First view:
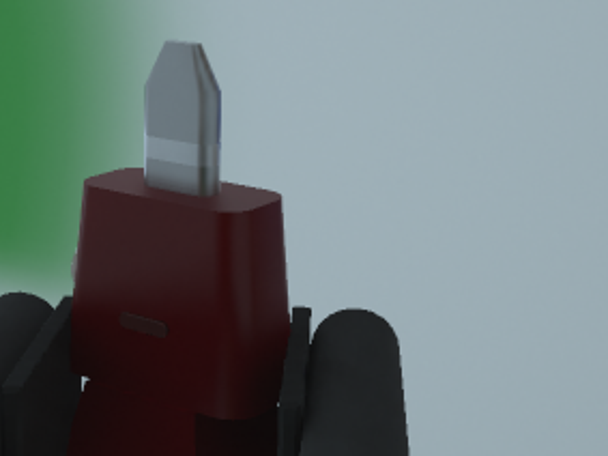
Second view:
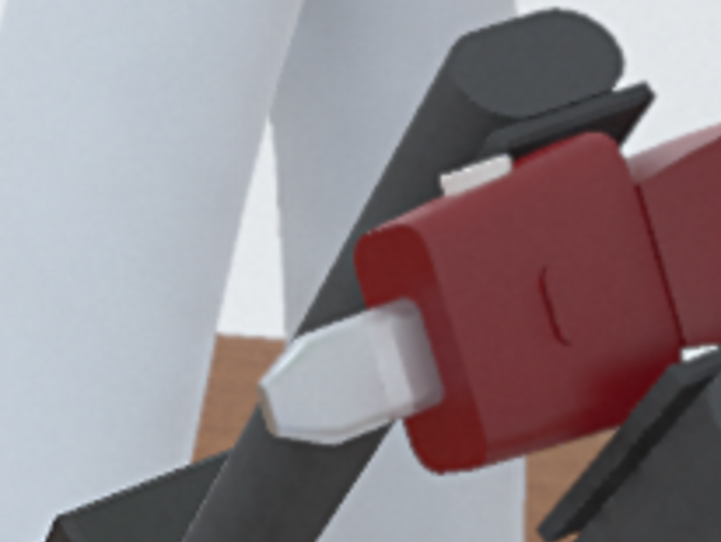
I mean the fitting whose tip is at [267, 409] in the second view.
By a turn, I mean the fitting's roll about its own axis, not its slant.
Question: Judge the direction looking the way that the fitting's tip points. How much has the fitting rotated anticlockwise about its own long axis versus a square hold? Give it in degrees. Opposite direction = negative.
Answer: 29.4
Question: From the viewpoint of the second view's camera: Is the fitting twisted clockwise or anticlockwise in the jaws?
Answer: clockwise
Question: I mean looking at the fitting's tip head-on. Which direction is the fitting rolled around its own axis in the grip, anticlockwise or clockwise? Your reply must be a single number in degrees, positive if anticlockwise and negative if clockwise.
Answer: -29.4
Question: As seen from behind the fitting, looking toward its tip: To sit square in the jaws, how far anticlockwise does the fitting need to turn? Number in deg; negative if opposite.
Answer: -29.4
